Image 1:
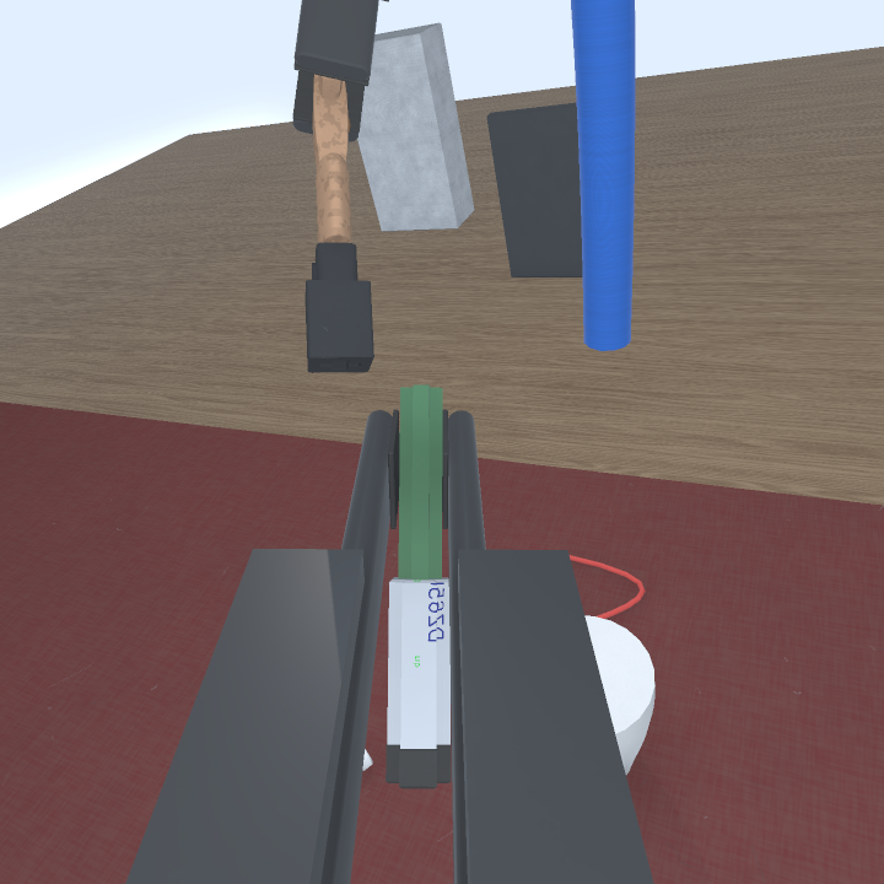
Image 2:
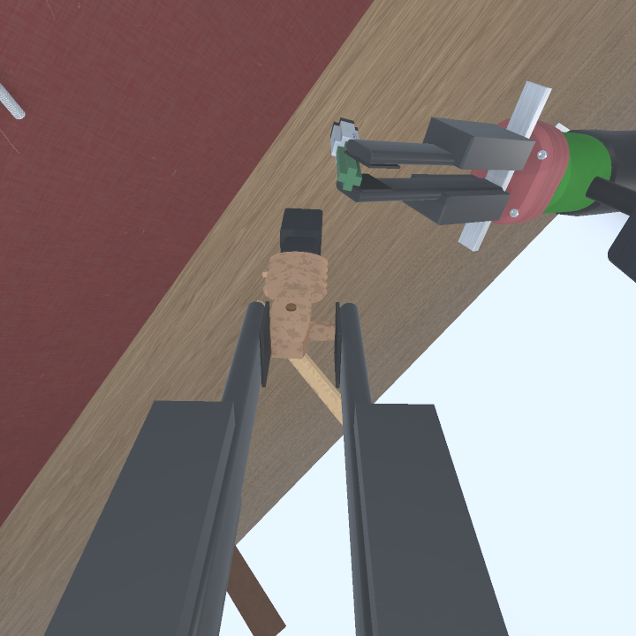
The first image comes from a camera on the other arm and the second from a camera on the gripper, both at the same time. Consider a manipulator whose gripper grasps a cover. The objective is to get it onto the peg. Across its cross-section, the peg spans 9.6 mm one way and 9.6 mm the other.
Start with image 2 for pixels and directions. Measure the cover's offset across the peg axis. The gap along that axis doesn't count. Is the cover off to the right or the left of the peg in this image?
The left

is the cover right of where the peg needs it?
no

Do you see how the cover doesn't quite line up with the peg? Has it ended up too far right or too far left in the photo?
It's ended up too far left.

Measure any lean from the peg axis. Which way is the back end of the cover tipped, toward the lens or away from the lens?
Away from the lens

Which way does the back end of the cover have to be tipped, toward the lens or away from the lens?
Toward the lens

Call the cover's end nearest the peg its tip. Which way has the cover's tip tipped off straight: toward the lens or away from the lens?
Toward the lens, by 3°.

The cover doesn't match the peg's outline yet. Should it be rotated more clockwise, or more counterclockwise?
It should be rotated more clockwise.

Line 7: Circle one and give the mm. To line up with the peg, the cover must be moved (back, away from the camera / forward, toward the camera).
Forward, toward the camera, 17 mm

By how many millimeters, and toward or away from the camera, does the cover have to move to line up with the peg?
17 mm toward the camera.

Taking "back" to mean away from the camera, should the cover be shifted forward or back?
forward
